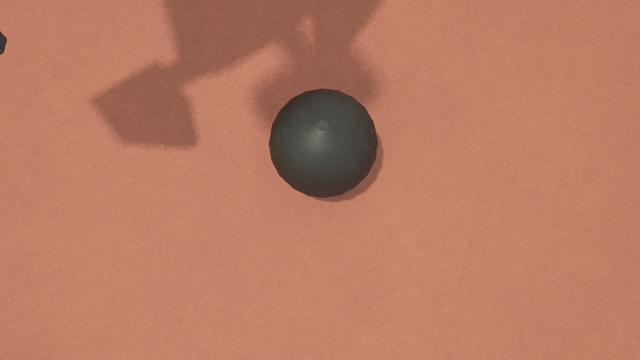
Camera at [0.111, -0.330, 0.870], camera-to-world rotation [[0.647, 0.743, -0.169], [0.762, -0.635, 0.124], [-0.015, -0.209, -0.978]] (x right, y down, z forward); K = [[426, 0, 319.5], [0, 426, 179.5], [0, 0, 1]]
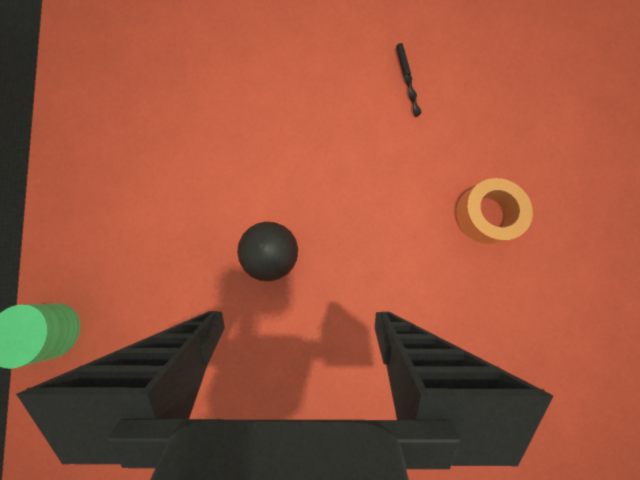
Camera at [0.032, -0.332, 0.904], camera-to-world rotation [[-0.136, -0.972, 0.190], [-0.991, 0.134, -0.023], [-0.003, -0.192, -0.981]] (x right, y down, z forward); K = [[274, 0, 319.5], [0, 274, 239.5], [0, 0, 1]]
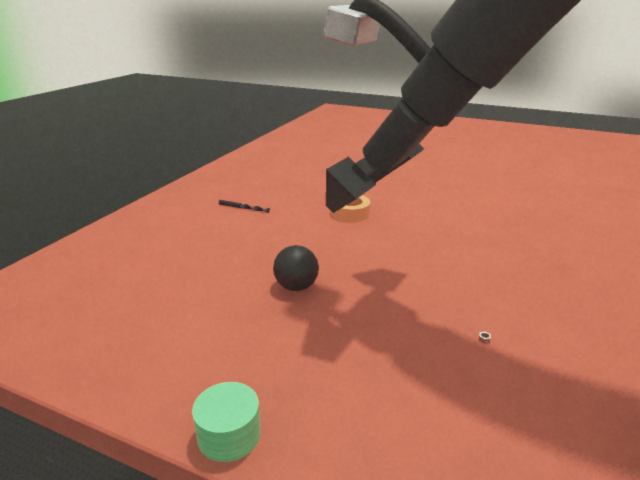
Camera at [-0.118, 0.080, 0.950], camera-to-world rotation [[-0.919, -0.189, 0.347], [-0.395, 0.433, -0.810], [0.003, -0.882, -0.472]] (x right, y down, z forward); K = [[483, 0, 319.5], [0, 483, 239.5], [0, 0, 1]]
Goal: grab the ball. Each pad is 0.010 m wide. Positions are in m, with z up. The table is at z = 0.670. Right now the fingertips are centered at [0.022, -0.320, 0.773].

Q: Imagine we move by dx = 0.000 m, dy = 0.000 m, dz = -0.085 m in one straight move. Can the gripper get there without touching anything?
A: Yes.

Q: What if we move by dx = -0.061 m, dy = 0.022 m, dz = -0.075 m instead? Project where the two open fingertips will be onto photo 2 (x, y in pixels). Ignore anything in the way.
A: [235, 405] and [337, 405]

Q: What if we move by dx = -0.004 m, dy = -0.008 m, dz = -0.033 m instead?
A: [257, 319] and [378, 320]

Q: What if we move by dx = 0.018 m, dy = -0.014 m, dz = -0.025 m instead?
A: [261, 278] and [385, 279]

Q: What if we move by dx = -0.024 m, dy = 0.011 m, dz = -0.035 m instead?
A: [228, 359] and [351, 360]
